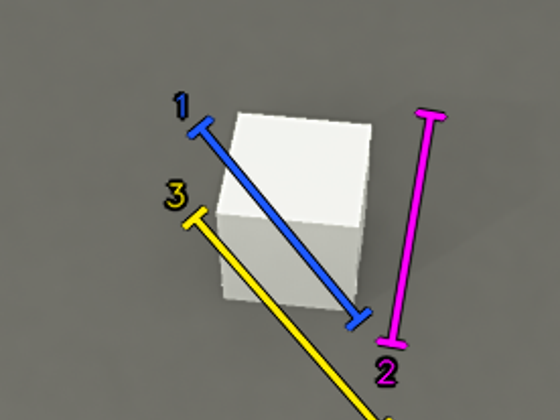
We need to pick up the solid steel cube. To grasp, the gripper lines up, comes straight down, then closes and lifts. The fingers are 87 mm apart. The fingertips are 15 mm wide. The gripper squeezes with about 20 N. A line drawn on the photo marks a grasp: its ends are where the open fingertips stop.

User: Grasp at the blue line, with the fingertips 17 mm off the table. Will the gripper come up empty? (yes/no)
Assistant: no
